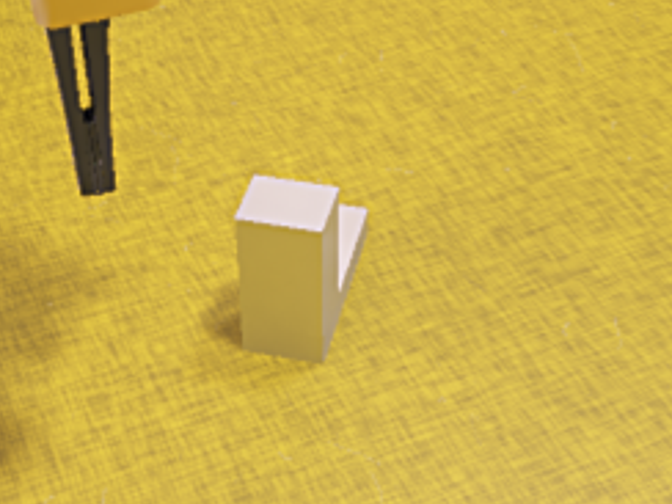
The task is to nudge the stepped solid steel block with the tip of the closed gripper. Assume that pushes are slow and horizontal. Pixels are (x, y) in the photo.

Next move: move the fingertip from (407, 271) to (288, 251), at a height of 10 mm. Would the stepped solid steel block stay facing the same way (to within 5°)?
No
